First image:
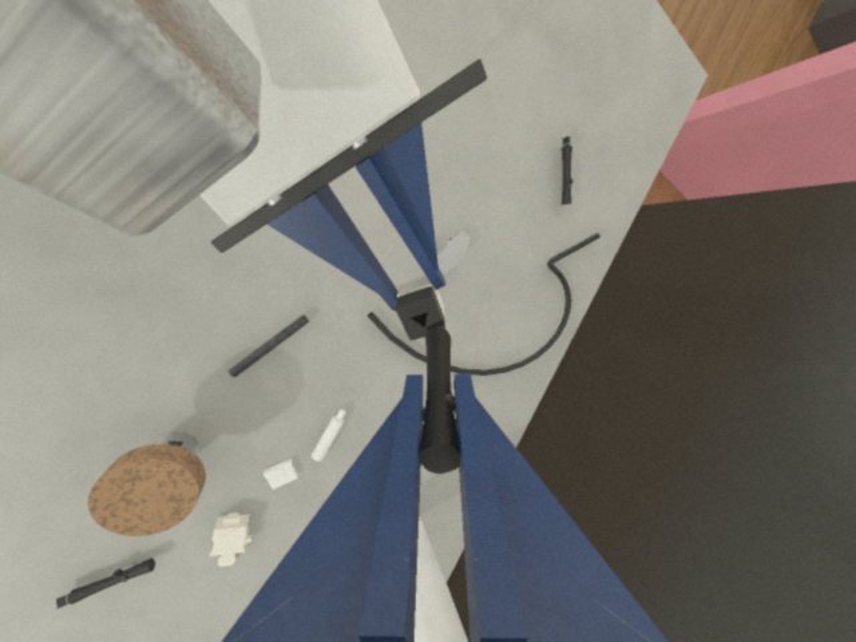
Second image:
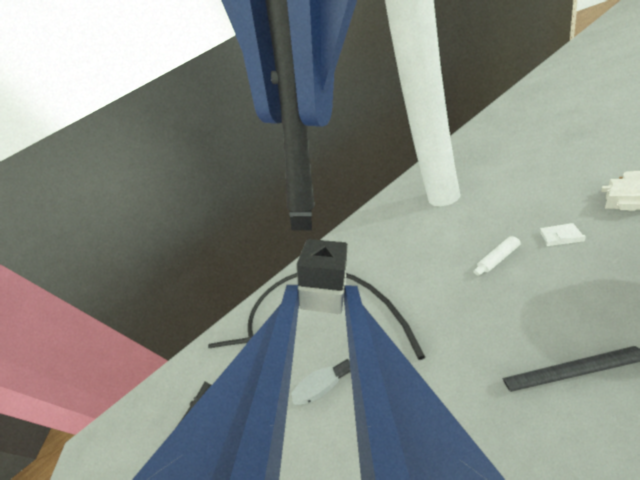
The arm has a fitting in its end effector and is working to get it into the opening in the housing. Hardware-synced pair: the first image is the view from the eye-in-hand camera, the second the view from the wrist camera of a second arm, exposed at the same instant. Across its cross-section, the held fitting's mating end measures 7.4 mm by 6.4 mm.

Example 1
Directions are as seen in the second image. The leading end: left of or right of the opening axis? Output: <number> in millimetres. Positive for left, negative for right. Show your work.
Leading end at (302,227), opening at (323,252)
Gap along the axis ≈ 10.4 mm
Pushed straight in, it lands at (303,251)
Its miss has a component of 20.3 px left
Scale that way ≈ 2.59 px/mm
Offset = 20.3 / 2.59 = 7.8 mm
Answer: 7.8
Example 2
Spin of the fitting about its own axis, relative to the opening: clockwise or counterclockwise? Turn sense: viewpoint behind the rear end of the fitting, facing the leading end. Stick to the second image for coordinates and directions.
counterclockwise
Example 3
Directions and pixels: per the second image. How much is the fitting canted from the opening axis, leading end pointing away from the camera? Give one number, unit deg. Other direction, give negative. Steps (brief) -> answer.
If it were straight, the fitting would be seen about 63° from end-on
It's seen about 59° from end-on
Its rear end leans 63 - 59 = 4° closer to the camera, so its leading end points farther from the camera
Answer: 4
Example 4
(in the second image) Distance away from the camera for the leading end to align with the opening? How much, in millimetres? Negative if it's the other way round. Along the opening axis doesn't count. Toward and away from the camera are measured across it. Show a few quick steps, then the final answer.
The second image: leading end at (302,227), opening at (323,252)
The first image: leading end at (437,326), opening at (420,319)
Let g be the gap along the axis, d the offset away from the second image's camera, and s the offset to the right in the second image
s ≈ -7.8 mm
In the second image it looks 9.0 mm out along the axis: 0.83 g + 0.55 d + 0.03 s = 9.0
In the first image it looks 7.0 mm across the axis (right is positive): 0.56 d - 0.83 s = 7.0
Solving: g = 10.5 mm, d = 0.9 mm
Answer: -0.9
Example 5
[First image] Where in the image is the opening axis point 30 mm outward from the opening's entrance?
(419,364)
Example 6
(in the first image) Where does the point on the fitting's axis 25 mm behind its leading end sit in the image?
(438,363)
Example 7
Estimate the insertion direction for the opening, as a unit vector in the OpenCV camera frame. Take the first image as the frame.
[0.00, -0.53, 0.85]
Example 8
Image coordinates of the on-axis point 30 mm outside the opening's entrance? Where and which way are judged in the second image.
(323,174)
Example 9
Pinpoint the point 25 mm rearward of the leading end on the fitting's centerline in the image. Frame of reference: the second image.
(297,157)
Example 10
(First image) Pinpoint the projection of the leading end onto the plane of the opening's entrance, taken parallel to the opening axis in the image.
(437,313)
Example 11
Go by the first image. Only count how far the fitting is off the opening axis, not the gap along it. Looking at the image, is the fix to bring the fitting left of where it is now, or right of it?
The fix is to bring it left.
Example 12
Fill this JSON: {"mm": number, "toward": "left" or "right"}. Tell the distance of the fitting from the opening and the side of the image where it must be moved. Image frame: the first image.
{"mm": 7.2, "toward": "left"}
